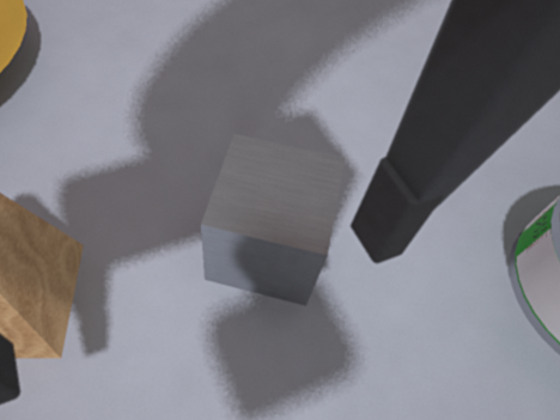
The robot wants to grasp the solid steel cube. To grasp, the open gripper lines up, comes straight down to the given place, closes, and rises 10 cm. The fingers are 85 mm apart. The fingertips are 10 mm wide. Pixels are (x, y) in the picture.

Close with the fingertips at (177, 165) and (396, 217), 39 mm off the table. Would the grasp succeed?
Yes
